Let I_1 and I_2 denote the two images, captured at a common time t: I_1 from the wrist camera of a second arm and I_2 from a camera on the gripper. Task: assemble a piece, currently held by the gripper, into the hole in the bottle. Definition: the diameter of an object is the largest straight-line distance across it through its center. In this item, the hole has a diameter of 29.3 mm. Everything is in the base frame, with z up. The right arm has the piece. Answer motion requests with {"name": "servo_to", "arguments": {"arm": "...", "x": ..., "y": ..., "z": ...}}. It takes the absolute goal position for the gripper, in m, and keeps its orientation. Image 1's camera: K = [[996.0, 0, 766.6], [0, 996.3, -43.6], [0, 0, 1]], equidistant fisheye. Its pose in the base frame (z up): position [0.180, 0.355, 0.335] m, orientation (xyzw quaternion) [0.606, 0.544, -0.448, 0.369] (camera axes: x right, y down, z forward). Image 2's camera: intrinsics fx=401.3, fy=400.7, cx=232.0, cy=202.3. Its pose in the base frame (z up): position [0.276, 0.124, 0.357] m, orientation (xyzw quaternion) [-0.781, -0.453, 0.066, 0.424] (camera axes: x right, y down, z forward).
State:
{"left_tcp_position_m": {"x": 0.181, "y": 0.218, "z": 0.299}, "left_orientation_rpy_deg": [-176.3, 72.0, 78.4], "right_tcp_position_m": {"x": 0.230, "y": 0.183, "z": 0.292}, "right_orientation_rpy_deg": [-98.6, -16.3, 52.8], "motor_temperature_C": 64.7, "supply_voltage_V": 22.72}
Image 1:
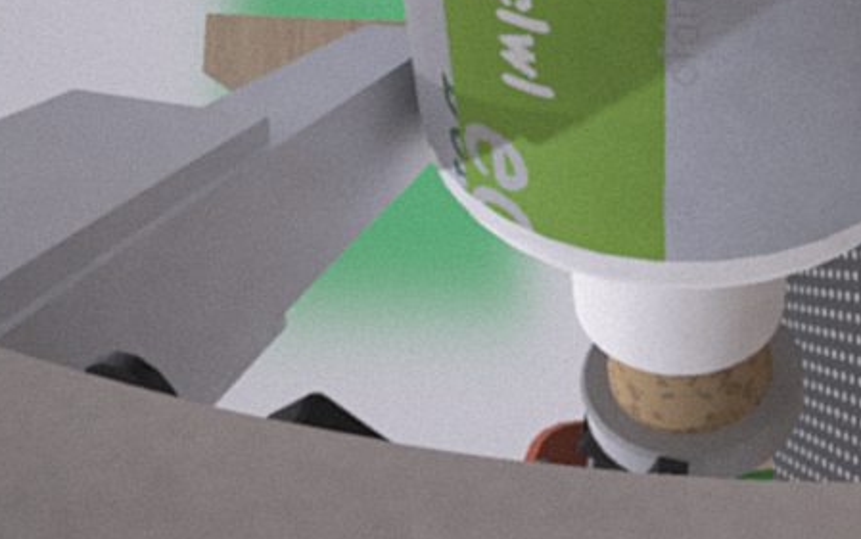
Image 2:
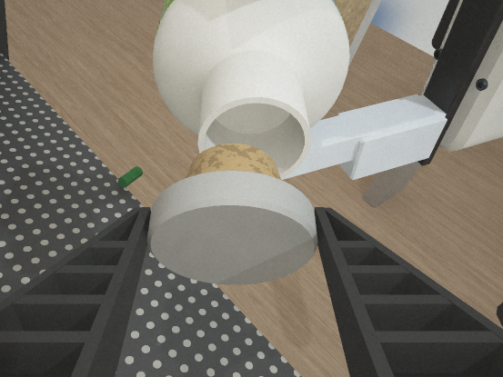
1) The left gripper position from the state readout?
{"x": 0.181, "y": 0.218, "z": 0.299}

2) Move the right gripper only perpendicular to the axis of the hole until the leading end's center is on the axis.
{"name": "servo_to", "arguments": {"arm": "right", "x": 0.234, "y": 0.188, "z": 0.294}}

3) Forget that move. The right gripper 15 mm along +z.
{"name": "servo_to", "arguments": {"arm": "right", "x": 0.230, "y": 0.183, "z": 0.307}}

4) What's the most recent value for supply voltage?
22.72 V
